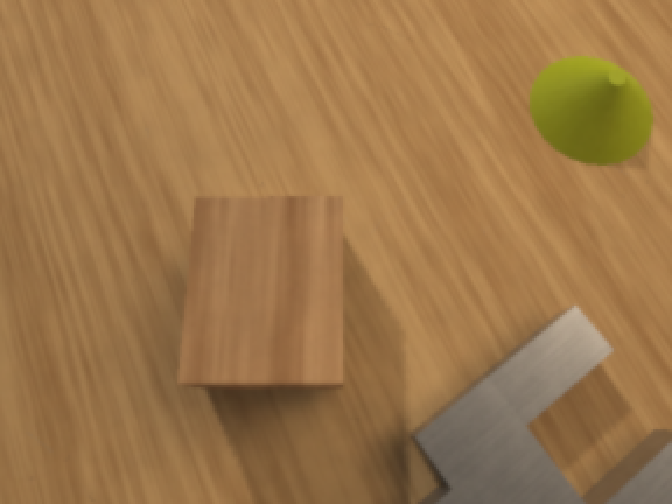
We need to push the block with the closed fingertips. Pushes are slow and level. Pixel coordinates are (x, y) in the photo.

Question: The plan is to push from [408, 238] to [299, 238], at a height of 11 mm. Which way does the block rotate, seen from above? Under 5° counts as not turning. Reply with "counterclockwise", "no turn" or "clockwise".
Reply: counterclockwise
